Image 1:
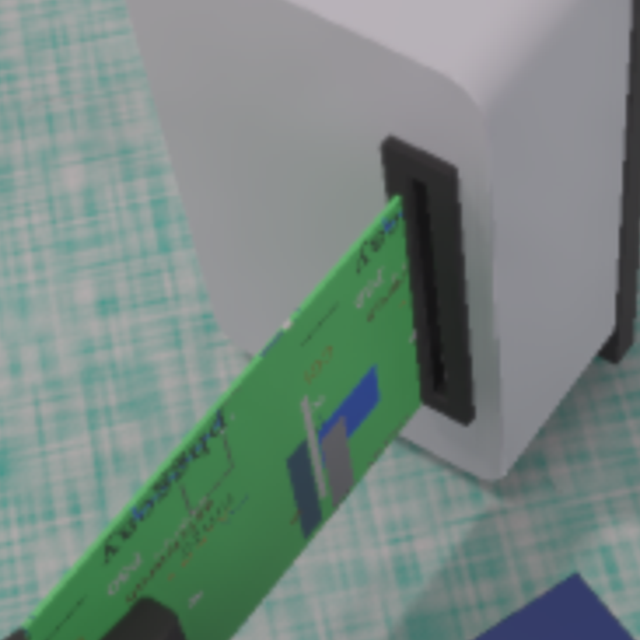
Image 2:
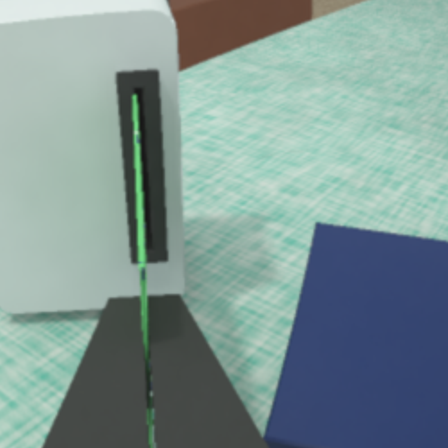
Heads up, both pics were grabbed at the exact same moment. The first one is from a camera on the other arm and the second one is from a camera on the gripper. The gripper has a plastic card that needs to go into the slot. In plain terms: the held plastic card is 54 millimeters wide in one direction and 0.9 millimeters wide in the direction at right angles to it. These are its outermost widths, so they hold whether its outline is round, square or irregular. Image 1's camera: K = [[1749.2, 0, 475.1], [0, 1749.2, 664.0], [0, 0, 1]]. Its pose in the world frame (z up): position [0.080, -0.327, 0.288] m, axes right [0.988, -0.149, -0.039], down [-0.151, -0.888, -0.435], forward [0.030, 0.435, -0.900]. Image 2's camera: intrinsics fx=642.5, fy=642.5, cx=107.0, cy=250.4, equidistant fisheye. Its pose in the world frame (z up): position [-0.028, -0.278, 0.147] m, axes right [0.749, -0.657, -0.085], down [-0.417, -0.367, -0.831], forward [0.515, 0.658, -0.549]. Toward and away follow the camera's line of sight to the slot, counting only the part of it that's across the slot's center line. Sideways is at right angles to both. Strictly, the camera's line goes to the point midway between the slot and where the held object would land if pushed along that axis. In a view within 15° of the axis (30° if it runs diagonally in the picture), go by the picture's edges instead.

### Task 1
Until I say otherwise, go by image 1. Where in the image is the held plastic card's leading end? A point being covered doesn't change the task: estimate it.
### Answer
(410, 309)
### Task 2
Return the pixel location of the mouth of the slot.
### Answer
(428, 299)
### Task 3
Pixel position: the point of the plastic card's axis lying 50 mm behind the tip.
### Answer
(222, 532)
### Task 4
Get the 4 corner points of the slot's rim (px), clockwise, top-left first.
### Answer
(409, 178), (423, 186), (444, 400), (432, 394)
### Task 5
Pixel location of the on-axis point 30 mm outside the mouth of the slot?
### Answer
(321, 431)
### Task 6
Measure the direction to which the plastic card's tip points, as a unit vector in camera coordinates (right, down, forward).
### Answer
[0.56, -0.75, 0.35]
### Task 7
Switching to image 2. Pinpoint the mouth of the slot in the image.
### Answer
(144, 175)
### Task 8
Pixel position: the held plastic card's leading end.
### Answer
(139, 180)
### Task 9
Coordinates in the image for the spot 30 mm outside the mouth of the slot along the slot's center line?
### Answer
(148, 226)
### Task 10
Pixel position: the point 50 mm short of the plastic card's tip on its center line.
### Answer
(144, 276)
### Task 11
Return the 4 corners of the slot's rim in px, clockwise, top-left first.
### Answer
(133, 89), (142, 88), (152, 250), (144, 251)
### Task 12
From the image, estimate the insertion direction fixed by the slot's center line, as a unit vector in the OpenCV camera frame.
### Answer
[0.01, -0.55, 0.83]
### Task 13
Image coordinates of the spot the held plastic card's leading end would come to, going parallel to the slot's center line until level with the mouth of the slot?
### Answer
(139, 175)
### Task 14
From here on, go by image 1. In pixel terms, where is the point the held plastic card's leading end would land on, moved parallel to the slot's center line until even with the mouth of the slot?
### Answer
(421, 295)
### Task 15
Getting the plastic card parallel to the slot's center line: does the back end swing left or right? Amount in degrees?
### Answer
right, 1°
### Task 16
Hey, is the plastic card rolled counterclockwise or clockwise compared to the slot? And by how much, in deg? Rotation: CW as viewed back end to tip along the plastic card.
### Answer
0°
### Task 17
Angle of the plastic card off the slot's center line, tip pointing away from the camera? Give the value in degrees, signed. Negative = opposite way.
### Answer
0
